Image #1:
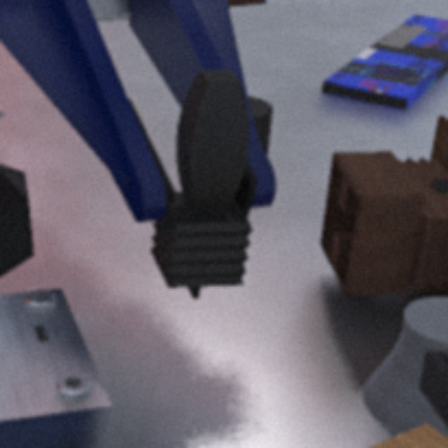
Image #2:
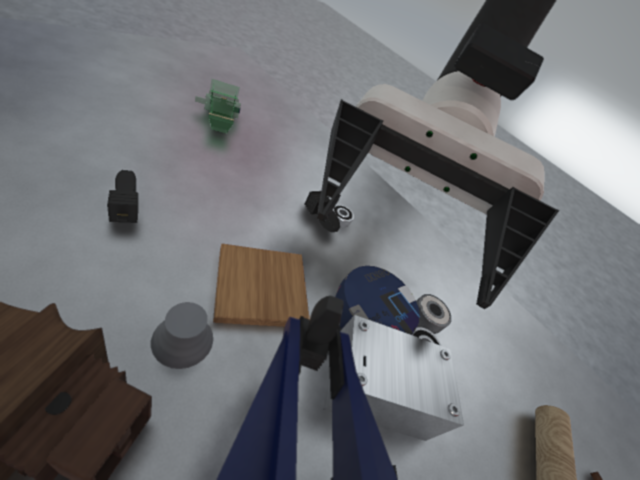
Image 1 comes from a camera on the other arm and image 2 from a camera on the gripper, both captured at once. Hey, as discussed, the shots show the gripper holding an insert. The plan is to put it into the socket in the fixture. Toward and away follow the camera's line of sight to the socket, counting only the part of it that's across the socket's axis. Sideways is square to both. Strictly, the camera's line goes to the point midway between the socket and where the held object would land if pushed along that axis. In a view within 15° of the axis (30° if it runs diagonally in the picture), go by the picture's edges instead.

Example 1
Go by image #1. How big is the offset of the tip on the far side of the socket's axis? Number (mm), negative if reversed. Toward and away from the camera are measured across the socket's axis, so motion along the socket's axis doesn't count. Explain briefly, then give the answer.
Image #1: tip at [192, 292], socket at [41, 333]
Image #2: tip at [302, 355], socket at [364, 361]
Let g be the gap along the axis, d the offset away from image #1's camera, and s the offset to the right in image #1
s ≈ 29.2 mm
In image #1 it looks 7.7 mm out along the axis: 0.84 g + 0.54 d - 0.05 s = 7.7
In image #2 it looks -21.0 mm out along the axis: 0.6 g - 0.73 d - 0.32 s = -21.0
Solving: g = 0.4 mm, d = 16.3 mm
Answer: 16.3
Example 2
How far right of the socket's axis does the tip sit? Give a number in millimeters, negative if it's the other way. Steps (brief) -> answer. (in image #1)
Tip at [192, 292], socket at [41, 333]
Gap along the axis ≈ 0.4 mm
Pushed straight in, it lands at [192, 294]
Its miss has a component of 150.3 px right
Scale that way ≈ 5.14 px/mm
Offset = 150.3 / 5.14 = 29.2 mm
Answer: 29.2
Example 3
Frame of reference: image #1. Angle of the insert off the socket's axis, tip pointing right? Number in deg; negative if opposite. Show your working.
Tip at [192, 292]
30 mm back along its center line: [210, 152]
If it were straight, that would be at [202, 153]
The difference has a component of 7.7 px right
At about 5.4 px/mm, that's 7.7 / 5.4 = 1.4 mm
Its back end leans asin(1.4 / 30) = 3° that way, so its tip points left
Answer: -3
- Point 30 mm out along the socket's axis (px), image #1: [38, 188]
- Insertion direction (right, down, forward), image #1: [0.00, 0.85, 0.52]
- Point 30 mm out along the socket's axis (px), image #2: [395, 333]
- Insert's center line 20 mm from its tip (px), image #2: [315, 335]
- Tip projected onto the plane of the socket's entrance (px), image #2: [301, 355]
